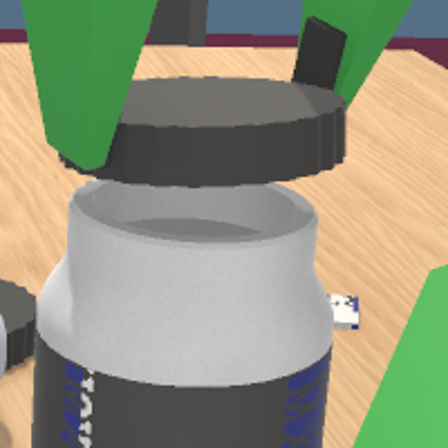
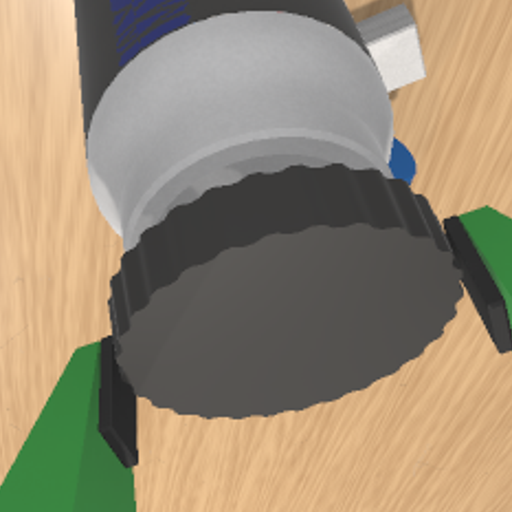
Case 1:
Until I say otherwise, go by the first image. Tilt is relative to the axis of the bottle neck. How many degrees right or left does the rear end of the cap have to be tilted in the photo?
5° right.
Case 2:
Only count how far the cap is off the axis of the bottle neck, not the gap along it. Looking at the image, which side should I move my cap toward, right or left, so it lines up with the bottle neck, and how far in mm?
Left, 1.1 mm
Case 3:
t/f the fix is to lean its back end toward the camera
true
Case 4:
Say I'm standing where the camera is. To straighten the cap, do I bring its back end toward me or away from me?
Toward
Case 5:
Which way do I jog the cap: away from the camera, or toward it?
away
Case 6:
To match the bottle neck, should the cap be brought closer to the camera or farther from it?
Farther
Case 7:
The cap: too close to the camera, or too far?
Too close
